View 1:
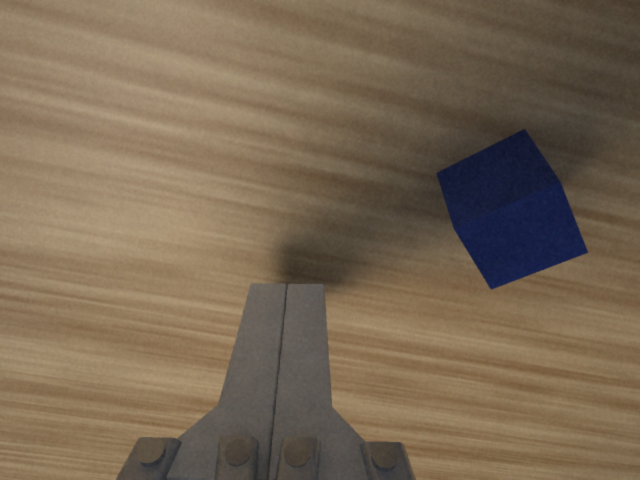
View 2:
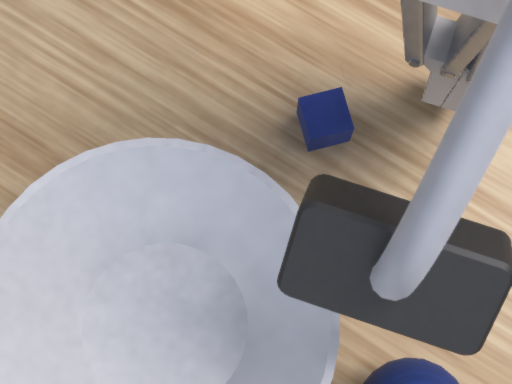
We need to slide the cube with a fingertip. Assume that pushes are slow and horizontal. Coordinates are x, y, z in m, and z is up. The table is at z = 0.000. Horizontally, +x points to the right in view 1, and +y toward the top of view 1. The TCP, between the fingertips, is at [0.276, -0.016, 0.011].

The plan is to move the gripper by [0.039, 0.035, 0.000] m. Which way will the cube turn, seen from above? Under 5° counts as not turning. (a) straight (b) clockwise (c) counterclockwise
b
